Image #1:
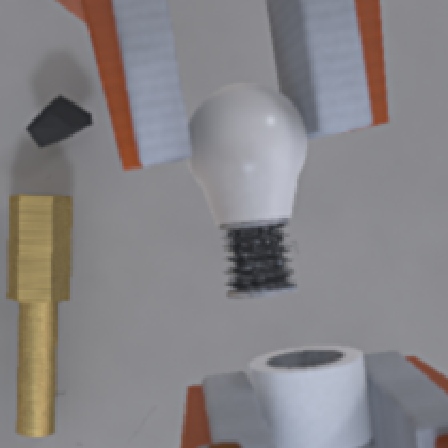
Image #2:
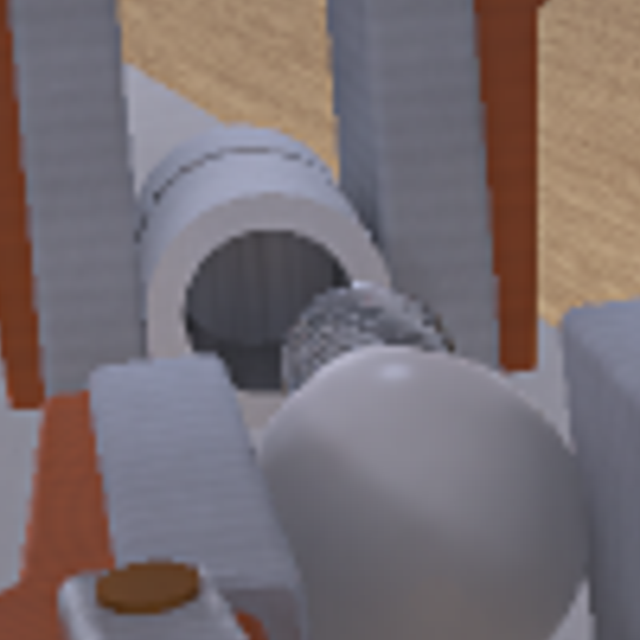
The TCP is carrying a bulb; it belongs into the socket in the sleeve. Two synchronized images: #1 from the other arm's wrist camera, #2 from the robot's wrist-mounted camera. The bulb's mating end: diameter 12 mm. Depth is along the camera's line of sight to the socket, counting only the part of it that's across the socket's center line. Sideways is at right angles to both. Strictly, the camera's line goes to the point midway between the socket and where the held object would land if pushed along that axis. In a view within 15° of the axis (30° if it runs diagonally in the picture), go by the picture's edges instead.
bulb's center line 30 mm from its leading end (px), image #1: [241, 112]
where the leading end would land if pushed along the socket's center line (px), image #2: [342, 313]
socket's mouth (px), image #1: [304, 358]
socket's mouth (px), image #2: [269, 312]
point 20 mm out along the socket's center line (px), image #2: [303, 403]
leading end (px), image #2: [365, 362]

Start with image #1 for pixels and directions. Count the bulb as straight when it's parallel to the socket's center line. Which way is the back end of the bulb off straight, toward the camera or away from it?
Away from the camera, by 3°.

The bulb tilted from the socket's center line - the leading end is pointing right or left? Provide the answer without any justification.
left

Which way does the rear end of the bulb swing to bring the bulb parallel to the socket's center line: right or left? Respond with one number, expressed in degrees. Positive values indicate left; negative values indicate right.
2
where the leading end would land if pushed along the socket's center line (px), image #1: [272, 362]
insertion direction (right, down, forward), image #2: [0.06, -0.17, 0.98]
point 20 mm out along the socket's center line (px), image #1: [286, 237]
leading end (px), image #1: [261, 294]

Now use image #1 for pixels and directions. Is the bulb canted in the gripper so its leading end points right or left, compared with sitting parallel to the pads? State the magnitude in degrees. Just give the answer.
left, 4°
